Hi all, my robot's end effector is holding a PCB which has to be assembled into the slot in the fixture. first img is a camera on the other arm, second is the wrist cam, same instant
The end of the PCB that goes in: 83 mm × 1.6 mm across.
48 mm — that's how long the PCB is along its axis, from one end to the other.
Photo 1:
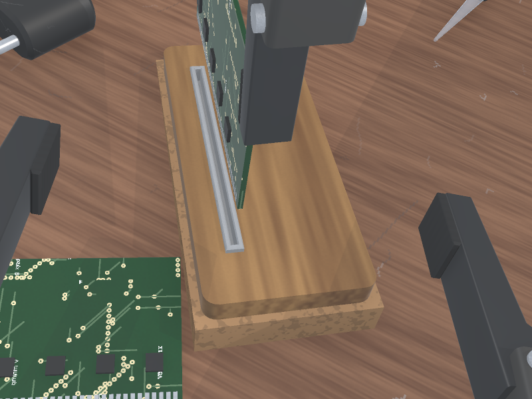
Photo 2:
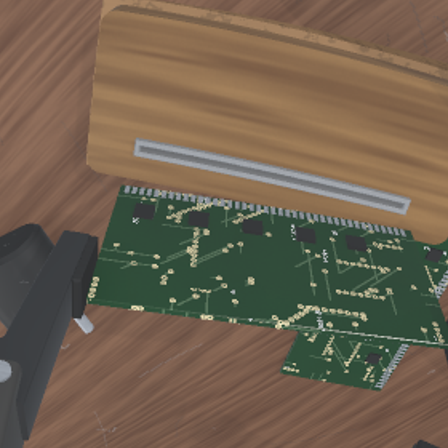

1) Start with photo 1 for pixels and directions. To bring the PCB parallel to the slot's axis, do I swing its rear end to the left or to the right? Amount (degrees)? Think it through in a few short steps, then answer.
Leading end at [217, 102]
30 mm back along its center line: [223, 28]
If it were straight, that would be at [222, 21]
The difference has a component of 1.0 px to the right
At about 3.55 px/mm, that's 1.0 / 3.55 = 0.3 mm
Its rear end leans asin(0.3 / 30) = 1° that way, so its leading end points to the left
So: Left, 1°
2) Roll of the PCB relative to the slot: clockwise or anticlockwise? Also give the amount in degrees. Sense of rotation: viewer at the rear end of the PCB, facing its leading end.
Anticlockwise, 1°
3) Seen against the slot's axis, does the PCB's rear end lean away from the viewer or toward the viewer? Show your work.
Leading end at [217, 102]
30 mm back along its center line: [223, 28]
If it were straight, that would be at [222, 21]
The difference has a component of 5.7 px toward the viewer
At about 2.08 px/mm, that's 5.7 / 2.08 = 2.7 mm
Its rear end leans asin(2.7 / 30) = 5° that way, so its leading end points away from the viewer
So: Toward
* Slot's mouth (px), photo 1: [214, 145]
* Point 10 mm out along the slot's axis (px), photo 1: [215, 124]
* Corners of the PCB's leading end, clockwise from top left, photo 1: [197, 19], [201, 19], [241, 203], [235, 204]
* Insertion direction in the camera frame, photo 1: [-0.10, 0.65, 0.75]
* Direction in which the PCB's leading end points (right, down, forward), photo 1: [-0.11, 0.58, 0.81]
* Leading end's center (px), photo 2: [270, 208]
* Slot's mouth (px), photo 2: [273, 176]
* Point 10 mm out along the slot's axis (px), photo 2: [272, 192]
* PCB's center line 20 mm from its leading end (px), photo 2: [273, 250]
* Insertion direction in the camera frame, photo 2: [0.02, -0.62, 0.78]
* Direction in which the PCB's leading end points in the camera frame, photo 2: [-0.06, -0.65, 0.76]
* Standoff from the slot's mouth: 19.7 mm
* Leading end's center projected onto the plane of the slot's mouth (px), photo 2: [273, 176]
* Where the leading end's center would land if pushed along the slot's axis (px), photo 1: [214, 145]
